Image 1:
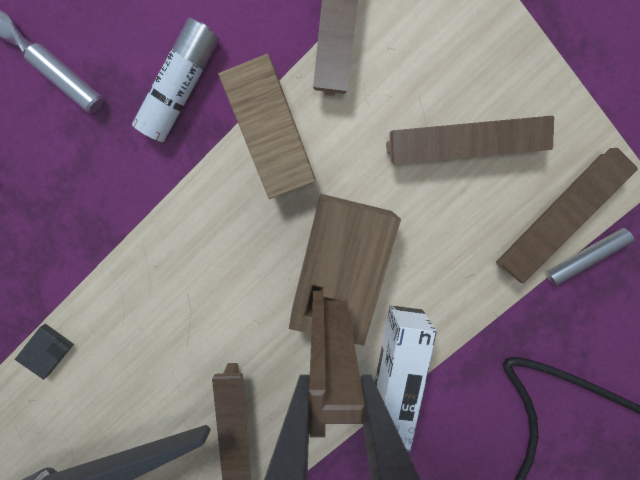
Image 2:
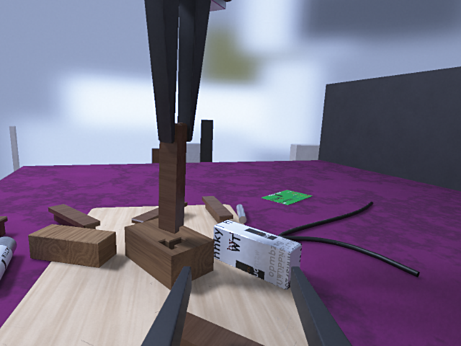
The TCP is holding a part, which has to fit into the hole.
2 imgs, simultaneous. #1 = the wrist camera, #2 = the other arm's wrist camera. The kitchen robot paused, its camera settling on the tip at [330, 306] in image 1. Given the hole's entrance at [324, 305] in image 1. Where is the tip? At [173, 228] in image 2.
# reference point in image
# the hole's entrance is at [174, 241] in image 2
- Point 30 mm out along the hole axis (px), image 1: [325, 328]
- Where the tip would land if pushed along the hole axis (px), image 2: [173, 239]

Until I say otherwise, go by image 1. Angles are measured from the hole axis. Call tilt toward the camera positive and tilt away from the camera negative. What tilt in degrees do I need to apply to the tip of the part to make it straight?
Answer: -2°

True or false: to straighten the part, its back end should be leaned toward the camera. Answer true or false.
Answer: true

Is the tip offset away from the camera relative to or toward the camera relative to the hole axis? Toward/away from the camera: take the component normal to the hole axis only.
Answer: Toward
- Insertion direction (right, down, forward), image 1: [-0.01, -0.22, 0.97]
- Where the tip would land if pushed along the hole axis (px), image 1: [329, 299]
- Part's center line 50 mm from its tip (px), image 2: [175, 171]

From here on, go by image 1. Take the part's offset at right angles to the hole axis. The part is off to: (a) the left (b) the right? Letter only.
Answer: b

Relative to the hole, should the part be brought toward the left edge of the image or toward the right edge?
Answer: It should be brought toward the left edge.
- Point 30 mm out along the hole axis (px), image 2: [175, 208]

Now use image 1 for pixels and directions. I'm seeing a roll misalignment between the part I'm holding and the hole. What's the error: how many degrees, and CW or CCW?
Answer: 14° CCW

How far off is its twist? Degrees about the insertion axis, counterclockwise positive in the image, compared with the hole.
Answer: +14
